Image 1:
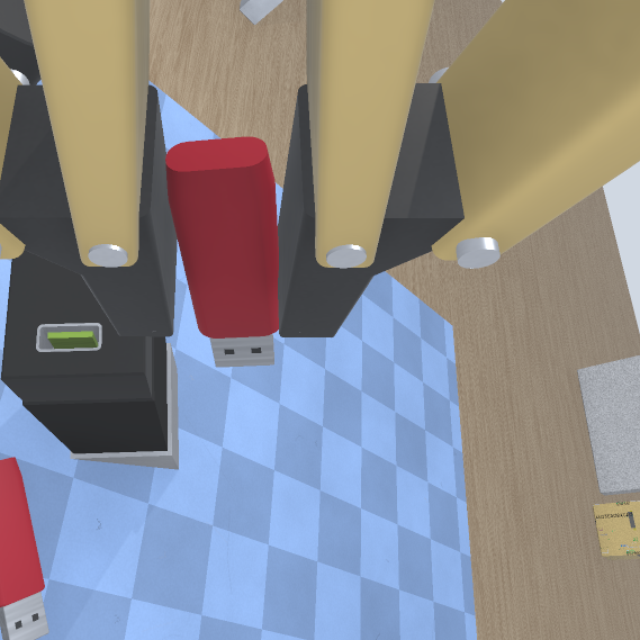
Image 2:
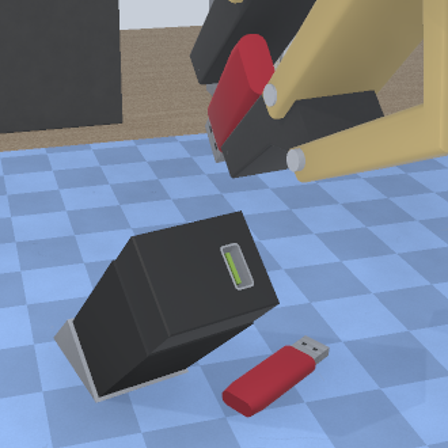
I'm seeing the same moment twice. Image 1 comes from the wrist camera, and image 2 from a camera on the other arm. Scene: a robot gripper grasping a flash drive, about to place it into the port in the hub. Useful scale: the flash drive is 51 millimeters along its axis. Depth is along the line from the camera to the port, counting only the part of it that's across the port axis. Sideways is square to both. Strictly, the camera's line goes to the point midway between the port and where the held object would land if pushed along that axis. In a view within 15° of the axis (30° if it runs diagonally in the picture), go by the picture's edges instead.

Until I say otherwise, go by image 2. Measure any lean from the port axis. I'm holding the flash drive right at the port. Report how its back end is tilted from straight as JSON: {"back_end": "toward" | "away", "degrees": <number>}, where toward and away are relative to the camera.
{"back_end": "toward", "degrees": 17.1}
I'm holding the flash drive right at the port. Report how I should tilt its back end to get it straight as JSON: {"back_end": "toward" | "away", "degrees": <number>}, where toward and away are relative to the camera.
{"back_end": "away", "degrees": 17.1}
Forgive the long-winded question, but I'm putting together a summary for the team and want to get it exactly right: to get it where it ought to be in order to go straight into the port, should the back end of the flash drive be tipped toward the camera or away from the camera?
Away
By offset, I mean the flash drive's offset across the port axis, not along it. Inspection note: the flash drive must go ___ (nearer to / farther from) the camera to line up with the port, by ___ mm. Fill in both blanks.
Nearer to, 25 mm
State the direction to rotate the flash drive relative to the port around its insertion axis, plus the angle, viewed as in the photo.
counterclockwise, 2.9°
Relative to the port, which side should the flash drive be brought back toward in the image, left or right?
Right
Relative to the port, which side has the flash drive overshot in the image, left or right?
Left
